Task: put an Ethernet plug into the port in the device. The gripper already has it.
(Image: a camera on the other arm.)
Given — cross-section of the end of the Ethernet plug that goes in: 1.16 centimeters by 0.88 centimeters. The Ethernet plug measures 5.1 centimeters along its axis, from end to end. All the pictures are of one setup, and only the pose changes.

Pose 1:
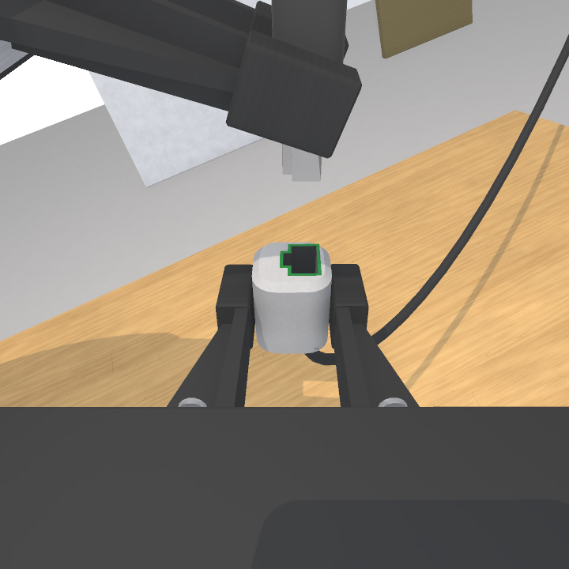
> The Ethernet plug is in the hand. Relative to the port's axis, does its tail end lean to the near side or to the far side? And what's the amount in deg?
0°
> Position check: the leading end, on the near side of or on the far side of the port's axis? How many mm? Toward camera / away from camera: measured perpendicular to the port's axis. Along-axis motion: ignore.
0.0 mm
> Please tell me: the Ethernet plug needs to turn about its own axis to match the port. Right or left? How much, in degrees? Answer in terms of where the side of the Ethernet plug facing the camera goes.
0°
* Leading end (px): [305, 169]
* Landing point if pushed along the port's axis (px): [304, 259]

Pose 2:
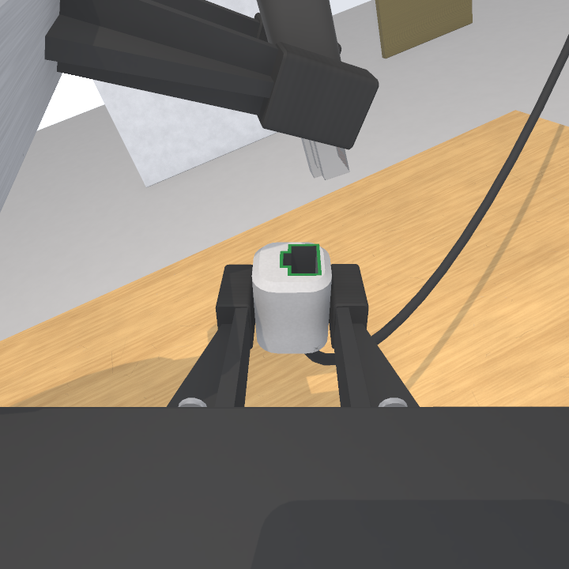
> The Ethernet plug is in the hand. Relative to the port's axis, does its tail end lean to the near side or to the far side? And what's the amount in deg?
2° to the far side
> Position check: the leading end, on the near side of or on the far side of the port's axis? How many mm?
11.6 mm to the far side
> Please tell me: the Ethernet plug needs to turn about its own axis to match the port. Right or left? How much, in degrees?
11° left
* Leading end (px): [331, 168]
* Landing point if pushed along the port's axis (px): [328, 235]

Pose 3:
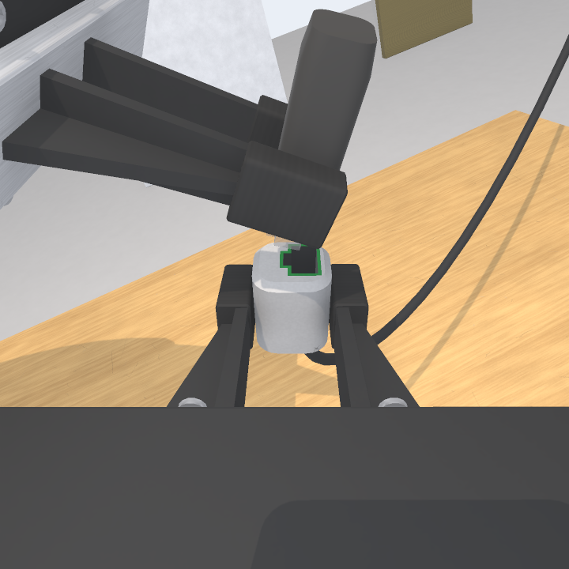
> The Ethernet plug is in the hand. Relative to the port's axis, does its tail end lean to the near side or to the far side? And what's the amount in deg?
5° to the near side
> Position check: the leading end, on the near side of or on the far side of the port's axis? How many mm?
1.5 mm to the near side
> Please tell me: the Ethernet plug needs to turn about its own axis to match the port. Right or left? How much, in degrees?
2° right
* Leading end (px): [287, 233]
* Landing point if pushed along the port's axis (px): [288, 262]

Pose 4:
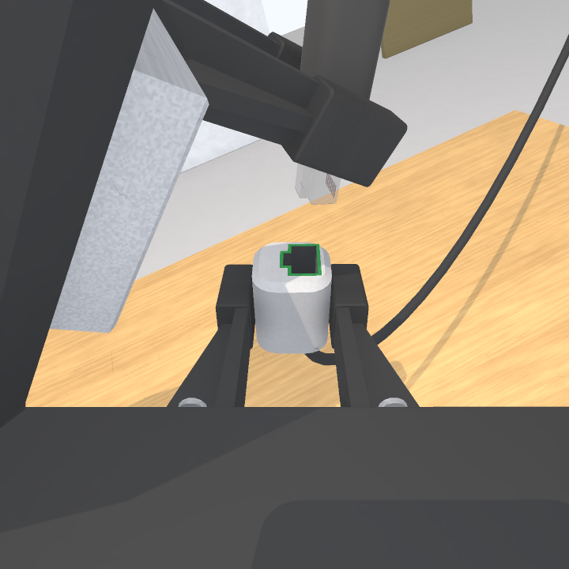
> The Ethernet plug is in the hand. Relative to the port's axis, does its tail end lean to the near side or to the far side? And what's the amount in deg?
0°
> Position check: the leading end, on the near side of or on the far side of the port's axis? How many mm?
5.8 mm to the far side
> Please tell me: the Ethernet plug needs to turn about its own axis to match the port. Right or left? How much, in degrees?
14° left
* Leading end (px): [317, 192]
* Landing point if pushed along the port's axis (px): [315, 246]

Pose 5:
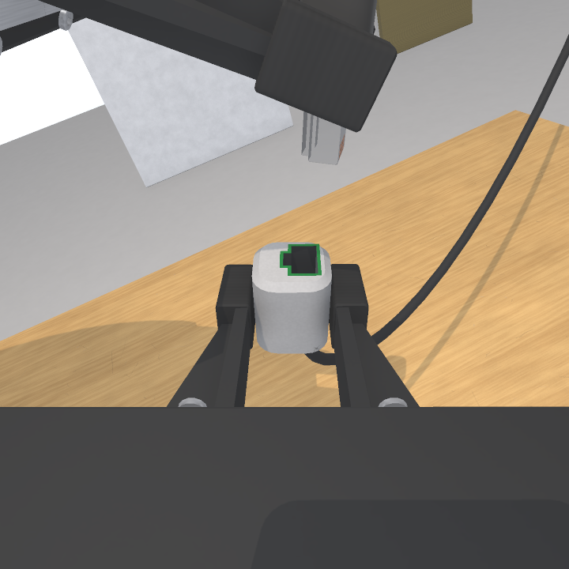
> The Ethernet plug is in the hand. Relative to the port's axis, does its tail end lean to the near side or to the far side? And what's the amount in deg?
5° to the far side
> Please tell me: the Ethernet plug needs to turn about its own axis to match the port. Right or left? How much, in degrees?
13° right
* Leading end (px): [326, 154]
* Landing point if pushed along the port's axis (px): [321, 259]

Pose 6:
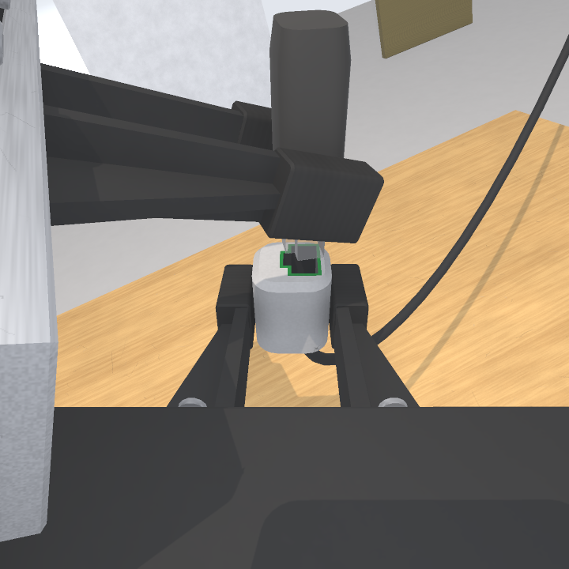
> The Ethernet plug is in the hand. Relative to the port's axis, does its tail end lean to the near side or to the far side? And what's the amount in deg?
0°
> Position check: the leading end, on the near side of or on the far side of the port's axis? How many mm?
6.5 mm to the near side
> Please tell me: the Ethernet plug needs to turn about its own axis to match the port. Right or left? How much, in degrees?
12° left
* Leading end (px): [305, 245]
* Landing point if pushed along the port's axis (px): [304, 274]
